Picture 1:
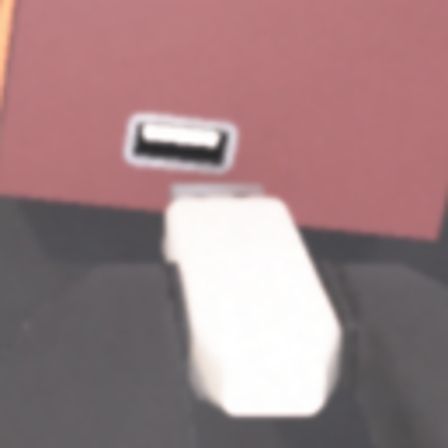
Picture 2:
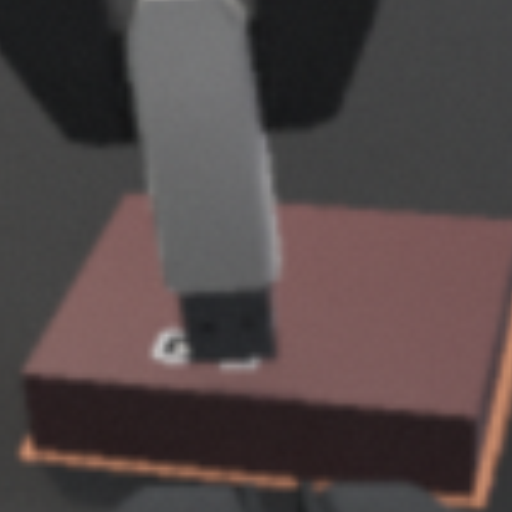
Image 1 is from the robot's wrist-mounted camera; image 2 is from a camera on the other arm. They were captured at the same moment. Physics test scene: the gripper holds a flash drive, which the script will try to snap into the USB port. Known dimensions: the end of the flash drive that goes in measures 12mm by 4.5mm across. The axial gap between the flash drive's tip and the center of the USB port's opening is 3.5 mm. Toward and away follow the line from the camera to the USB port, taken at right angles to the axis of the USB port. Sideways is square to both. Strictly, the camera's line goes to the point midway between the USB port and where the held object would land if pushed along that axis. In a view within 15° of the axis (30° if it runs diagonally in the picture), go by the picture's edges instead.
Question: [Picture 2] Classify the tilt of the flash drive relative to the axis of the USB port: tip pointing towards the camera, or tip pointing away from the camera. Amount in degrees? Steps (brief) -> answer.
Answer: If it were straight, the flash drive would be seen about 57° from end-on
It's seen about 60° from end-on
Its rear end leans 60 - 57 = 3° away from the camera, so its tip points towards the camera
Final answer: towards, 3°
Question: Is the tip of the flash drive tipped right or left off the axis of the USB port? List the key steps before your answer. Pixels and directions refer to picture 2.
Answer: Tip at [234, 354]
30 mm back along its center line: [205, 149]
If it were straight, that would be at [221, 153]
The difference has a component of 15.9 px left
At about 7.99 px/mm, that's 15.9 / 7.99 = 2.0 mm
Its rear end leans asin(2.0 / 30) = 4° that way, so its tip points right
Final answer: right
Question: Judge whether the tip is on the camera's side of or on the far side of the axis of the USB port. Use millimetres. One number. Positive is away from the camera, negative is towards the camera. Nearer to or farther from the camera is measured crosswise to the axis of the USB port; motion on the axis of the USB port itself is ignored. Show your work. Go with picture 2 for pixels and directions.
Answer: Picture 2: tip at [234, 354], USB port at [209, 349]
Picture 1: tip at [215, 199], USB port at [180, 143]
Let g be the gap along the axis, d the offset away from picture 2's camera, and s the offset to the right in picture 2
s ≈ 3.3 mm
In picture 2 it looks -0.9 mm out along the axis: 0.84 g + 0.55 d = -0.9
In picture 1 it looks 8.5 mm out along the axis: 0.38 g - 0.89 d + 0.26 s = 8.5
Solving: g = 3.6 mm, d = -7.1 mm
Final answer: -7.1
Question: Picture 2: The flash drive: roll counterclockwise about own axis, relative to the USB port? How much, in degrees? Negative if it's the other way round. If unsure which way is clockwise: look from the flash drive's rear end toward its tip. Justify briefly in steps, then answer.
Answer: Across its tip, its midline runs from [189, 357] to [278, 352]
Matched to the USB port, that would run from [190, 353] to [278, 355]
So it's rolled about 9° counterclockwise
Final answer: 9
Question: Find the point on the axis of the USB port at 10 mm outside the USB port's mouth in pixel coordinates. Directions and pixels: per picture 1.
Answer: [193, 171]
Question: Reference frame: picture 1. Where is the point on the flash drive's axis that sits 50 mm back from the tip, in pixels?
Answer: [270, 376]
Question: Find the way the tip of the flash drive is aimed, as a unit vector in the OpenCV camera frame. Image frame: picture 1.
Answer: [-0.02, -0.30, 0.95]
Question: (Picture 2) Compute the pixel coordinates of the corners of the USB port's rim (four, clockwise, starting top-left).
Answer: [169, 335], [258, 343], [250, 364], [159, 355]
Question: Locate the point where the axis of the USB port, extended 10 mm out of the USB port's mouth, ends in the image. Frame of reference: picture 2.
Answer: [204, 287]
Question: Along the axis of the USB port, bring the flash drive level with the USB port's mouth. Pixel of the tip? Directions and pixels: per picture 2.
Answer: [235, 376]
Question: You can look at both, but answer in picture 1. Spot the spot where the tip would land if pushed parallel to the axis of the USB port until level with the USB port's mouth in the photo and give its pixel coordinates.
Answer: [210, 188]
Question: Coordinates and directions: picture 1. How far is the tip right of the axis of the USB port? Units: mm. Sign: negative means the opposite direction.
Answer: 1.1
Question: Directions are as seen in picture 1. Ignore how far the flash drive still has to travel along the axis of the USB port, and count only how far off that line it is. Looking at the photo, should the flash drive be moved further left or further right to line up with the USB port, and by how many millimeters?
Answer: Further left, 1.1 mm
